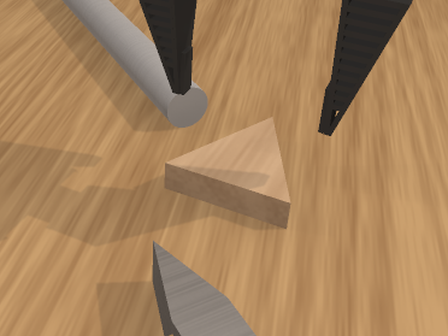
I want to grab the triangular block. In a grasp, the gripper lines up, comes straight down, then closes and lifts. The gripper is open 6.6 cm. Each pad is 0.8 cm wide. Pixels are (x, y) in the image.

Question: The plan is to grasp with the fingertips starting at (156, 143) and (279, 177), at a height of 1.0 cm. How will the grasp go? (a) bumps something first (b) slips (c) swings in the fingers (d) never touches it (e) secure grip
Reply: a
